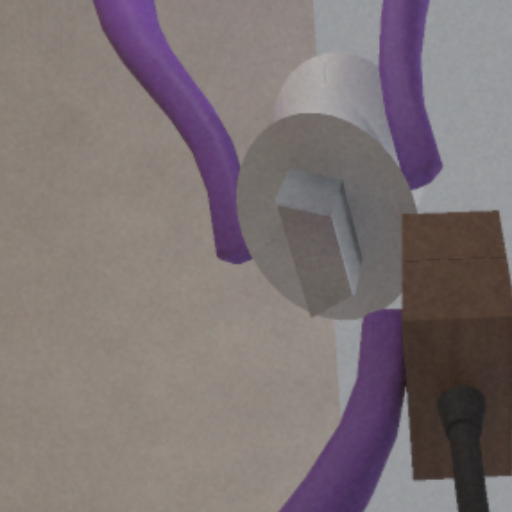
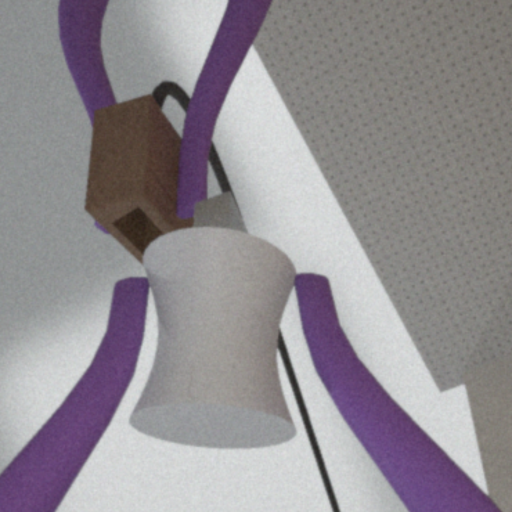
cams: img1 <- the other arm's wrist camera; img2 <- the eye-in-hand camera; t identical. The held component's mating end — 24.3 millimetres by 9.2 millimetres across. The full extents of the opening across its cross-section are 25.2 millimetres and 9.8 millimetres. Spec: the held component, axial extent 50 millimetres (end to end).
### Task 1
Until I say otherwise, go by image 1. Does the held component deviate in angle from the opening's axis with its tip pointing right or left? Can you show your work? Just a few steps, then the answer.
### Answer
Tip at (318, 260)
50 mm back along its center line: (350, 151)
If it were straight, that would be at (335, 141)
The difference has a component of 15.1 px right
At about 4.53 px/mm, that's 15.1 / 4.53 = 3.3 mm
Its back end leans asin(3.3 / 50) = 4° that way, so its tip points left
Answer: Left
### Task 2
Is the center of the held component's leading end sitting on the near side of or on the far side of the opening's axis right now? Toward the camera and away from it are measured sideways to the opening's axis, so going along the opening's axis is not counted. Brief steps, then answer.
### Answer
Image 1: tip at (318, 260), opening at (452, 289)
Image 2: tip at (223, 218), opening at (145, 236)
Let g be the gap along the axis, d the offset away from image 1's camera, and s the offset to the right in image 1
s ≈ -24.0 mm
In image 1 it looks 7.0 mm out along the axis: 0.55 g - 0.83 d - 0.11 s = 7.0
In image 2 it looks -5.5 mm out along the axis: 0.85 g + 0.43 d + 0.3 s = -5.5
Solving: g = 3.5 mm, d = -2.9 mm
Answer: Near side
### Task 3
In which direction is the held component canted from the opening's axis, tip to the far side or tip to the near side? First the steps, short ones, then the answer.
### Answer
Tip at (318, 260)
50 mm back along its center line: (350, 151)
If it were straight, that would be at (335, 141)
The difference has a component of 8.5 px to the far side
At about 4.2 px/mm, that's 8.5 / 4.2 = 2.0 mm
Its back end leans asin(2.0 / 50) = 2° that way, so its tip points to the near side
Answer: Near side
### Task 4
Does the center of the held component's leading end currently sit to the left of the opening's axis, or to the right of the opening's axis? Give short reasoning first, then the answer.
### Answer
Tip at (318, 260), opening at (452, 289)
Gap along the axis ≈ 3.5 mm
Pushed straight in, it lands at (316, 271)
Its miss has a component of 136.5 px left
Scale that way ≈ 5.68 px/mm
Offset = 136.5 / 5.68 = 24.0 mm
Answer: Left
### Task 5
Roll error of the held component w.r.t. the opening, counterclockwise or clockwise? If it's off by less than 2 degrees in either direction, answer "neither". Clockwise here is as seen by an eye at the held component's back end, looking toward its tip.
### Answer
Clockwise
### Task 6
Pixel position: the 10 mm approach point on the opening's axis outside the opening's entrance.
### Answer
(450, 260)
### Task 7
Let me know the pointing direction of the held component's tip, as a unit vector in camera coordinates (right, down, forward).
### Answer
[-0.01, 0.57, -0.82]
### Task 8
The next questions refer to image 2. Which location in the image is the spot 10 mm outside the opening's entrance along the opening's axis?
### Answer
(143, 270)
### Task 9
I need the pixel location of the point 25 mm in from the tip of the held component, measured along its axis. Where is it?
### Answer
(219, 316)
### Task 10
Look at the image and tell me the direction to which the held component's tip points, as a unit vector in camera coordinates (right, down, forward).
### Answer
[0.03, -0.92, 0.38]
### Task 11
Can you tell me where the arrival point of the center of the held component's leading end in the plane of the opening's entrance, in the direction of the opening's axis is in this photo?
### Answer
(223, 205)
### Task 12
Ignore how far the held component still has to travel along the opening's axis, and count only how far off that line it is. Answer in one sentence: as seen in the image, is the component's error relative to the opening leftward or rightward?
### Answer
Its error is rightward.
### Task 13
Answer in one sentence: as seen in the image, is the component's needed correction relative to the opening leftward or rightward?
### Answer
Its needed correction is leftward.
